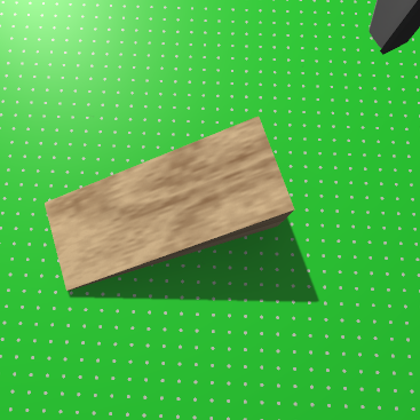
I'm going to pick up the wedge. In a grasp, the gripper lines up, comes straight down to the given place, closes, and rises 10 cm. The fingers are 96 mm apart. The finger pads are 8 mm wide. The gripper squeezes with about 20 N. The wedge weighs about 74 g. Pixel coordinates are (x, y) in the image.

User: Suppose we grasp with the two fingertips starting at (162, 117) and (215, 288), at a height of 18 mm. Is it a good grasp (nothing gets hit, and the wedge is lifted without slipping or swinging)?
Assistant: Yes.
